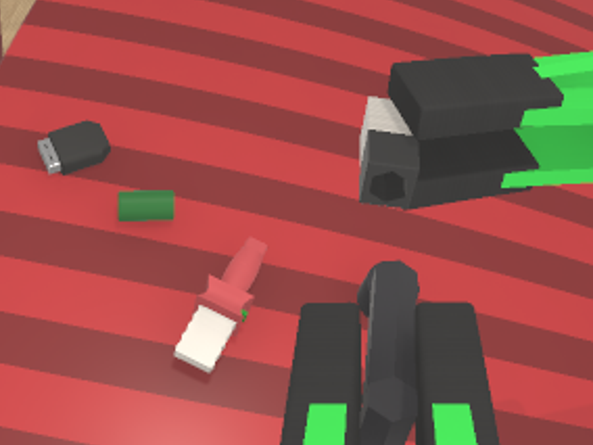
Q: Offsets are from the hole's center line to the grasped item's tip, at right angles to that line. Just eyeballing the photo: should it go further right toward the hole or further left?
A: It should go further left.

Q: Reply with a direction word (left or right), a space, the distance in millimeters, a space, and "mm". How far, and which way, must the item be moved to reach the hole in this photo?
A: left 0.7 mm

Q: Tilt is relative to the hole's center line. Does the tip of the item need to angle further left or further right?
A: Further left

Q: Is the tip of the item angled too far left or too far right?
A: Too far right

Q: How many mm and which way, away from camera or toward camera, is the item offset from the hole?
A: 4.3 mm toward the camera.

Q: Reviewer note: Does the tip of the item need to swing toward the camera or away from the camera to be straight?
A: The tip needs to swing 6° toward the camera.
